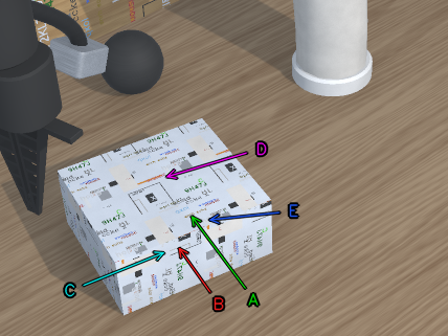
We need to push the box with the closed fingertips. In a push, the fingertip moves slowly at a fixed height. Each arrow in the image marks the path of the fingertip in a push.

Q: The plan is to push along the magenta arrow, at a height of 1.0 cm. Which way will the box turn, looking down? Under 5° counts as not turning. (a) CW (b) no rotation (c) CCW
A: c
